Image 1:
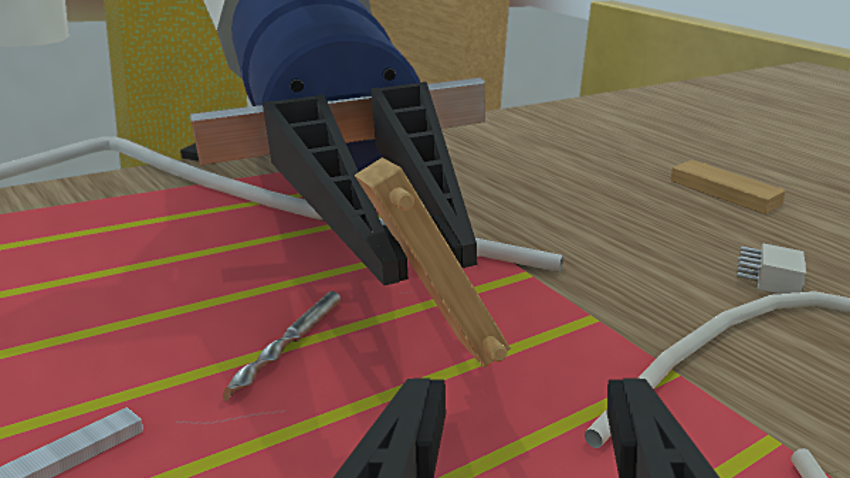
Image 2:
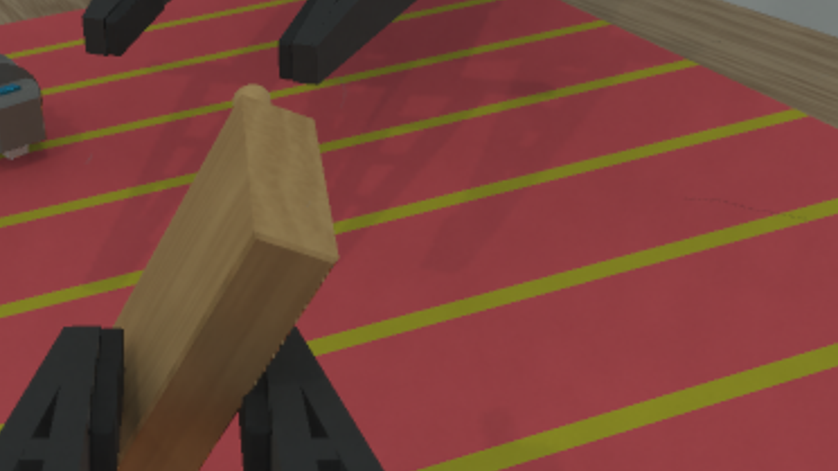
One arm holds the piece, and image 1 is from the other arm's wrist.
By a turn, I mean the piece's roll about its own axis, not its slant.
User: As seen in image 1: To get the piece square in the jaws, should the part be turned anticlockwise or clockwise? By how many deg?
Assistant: clockwise, 23°

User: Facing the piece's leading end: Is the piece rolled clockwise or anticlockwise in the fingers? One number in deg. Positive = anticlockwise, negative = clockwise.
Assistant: 23

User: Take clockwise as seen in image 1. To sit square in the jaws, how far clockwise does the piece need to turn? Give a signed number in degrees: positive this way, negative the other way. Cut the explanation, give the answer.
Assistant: 23
